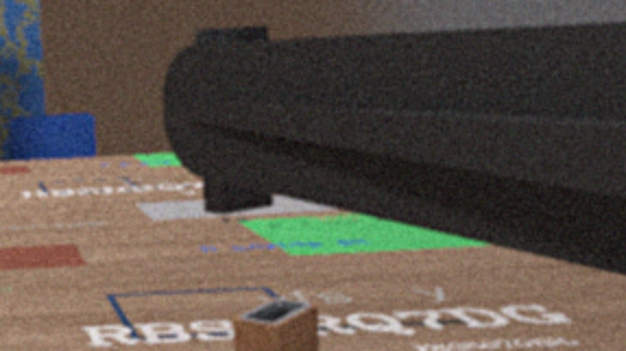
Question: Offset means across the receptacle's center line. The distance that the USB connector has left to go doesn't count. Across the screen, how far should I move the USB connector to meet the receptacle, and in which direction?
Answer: 5.2 mm to the right
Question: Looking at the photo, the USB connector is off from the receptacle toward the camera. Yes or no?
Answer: No
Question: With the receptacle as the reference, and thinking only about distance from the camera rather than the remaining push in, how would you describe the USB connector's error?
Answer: Further from the camera than the target
